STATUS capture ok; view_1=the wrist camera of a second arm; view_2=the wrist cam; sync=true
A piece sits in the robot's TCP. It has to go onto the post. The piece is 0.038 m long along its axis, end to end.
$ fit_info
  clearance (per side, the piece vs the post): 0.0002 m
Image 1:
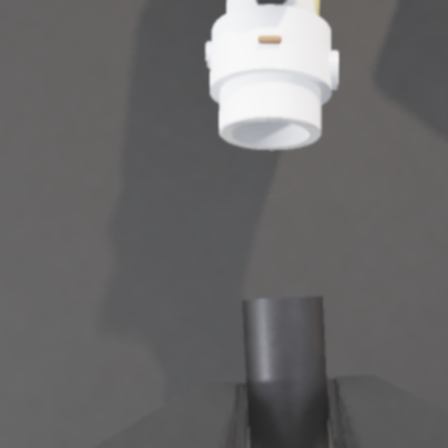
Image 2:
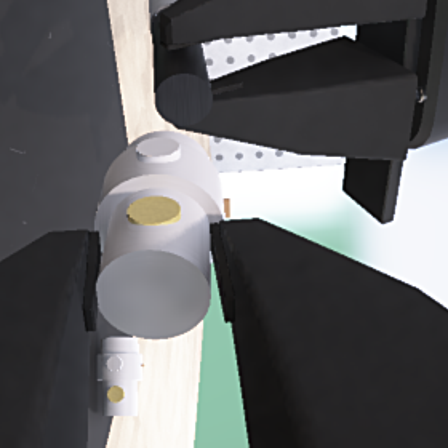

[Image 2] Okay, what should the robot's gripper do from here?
Tilt the piece's back end 4° right and 4° to the far side, pivoting on its leading end. Move the piece 5 mm right and 1 mm to the near side. Then guide it straight on.
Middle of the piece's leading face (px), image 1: [270, 134]
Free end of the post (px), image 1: [282, 298]
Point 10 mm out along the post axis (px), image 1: [279, 238]
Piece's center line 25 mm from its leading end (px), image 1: [272, 13]
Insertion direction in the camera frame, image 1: [0.05, 1.00, 0.06]
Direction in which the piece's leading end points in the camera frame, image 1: [-0.02, 1.00, -0.01]
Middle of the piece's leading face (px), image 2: [165, 172]
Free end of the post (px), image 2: [183, 100]
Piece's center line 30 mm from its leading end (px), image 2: [155, 265]
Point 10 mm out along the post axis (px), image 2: [185, 120]
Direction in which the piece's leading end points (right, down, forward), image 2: [0.10, -0.52, 0.85]
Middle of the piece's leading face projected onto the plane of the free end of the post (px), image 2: [161, 104]
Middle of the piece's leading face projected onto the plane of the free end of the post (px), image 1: [278, 298]

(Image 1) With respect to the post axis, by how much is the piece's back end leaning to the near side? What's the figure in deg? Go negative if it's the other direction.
-4

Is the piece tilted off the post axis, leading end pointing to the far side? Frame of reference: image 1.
No
